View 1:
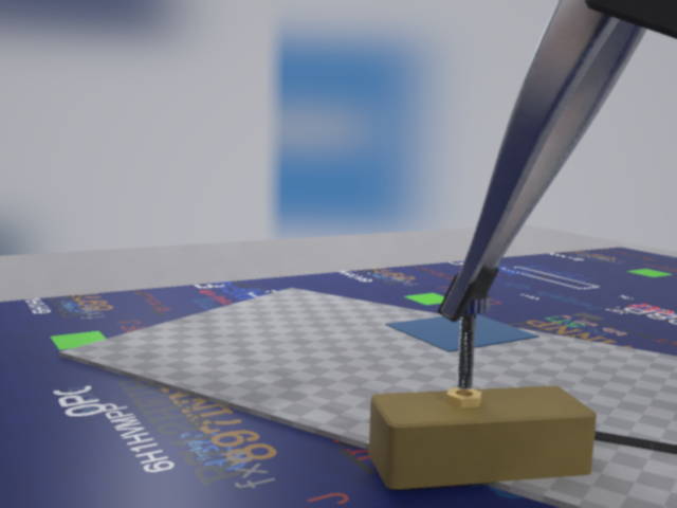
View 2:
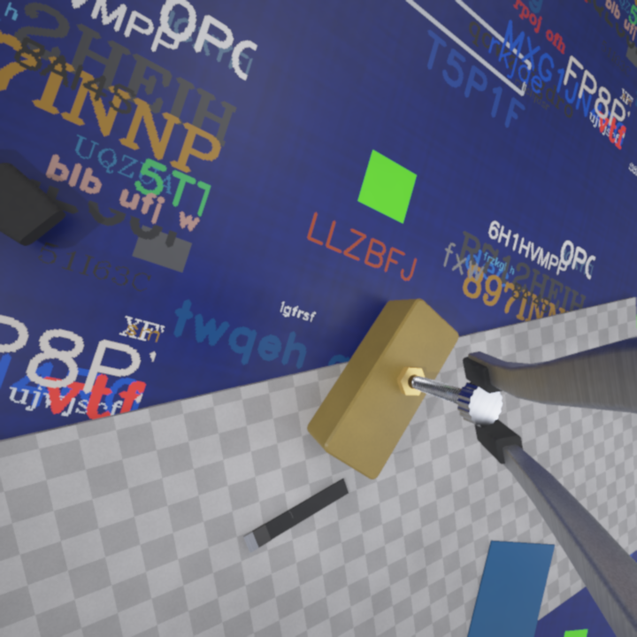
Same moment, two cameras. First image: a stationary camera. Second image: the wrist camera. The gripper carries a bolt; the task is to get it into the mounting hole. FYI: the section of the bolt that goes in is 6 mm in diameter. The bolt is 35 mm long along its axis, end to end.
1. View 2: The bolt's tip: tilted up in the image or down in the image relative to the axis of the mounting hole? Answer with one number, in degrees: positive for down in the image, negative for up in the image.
0
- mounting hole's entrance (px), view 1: (464, 393)
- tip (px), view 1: (464, 387)
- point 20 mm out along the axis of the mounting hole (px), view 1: (467, 340)
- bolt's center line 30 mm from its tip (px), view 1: (469, 307)
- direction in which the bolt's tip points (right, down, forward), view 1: [-0.03, 0.98, 0.17]
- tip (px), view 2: (417, 382)
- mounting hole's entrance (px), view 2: (413, 381)
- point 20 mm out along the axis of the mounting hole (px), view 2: (447, 392)
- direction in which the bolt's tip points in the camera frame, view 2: [-0.36, -0.04, 0.93]
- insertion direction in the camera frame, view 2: [-0.36, -0.04, 0.93]
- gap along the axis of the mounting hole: 2 mm
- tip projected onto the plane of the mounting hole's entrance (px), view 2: (414, 381)
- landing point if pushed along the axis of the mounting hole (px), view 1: (463, 393)
